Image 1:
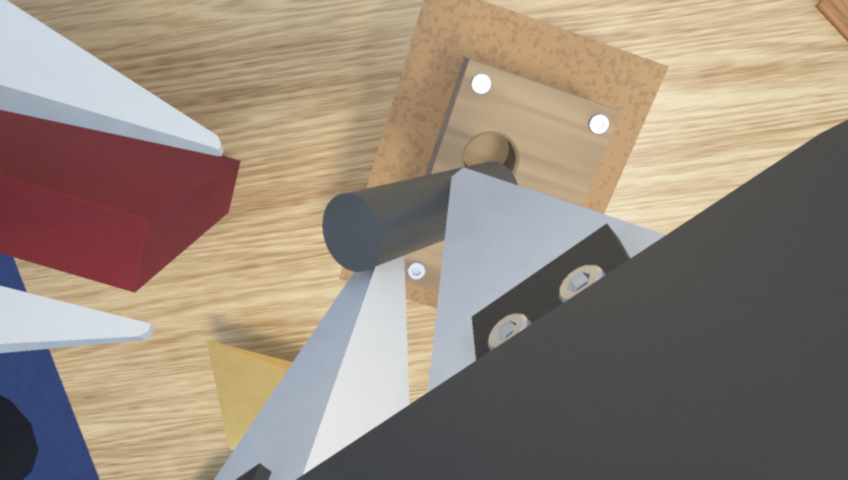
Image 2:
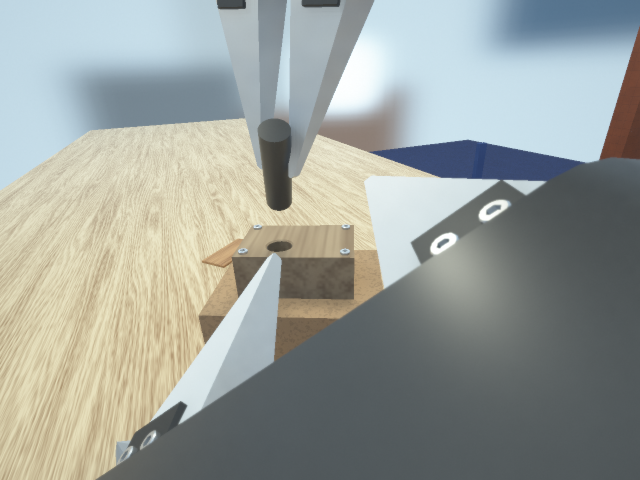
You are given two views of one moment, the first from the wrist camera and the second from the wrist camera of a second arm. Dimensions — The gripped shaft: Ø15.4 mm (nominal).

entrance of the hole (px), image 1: (490, 160)
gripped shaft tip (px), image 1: (492, 190)
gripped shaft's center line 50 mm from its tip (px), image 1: (366, 228)
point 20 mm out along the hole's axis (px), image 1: (496, 173)
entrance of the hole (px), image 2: (279, 245)
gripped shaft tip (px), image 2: (279, 200)
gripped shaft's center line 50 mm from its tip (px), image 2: (274, 137)
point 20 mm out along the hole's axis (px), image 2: (276, 216)
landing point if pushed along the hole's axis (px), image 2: (283, 246)
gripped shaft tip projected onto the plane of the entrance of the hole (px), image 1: (482, 167)
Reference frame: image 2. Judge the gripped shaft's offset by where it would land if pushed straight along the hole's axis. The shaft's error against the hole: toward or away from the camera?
Toward
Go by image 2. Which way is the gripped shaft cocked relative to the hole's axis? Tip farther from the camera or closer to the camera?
farther
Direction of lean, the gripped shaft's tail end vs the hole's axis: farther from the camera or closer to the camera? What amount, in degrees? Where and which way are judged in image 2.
closer, 35°
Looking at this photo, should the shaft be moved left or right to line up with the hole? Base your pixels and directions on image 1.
It should be moved right.
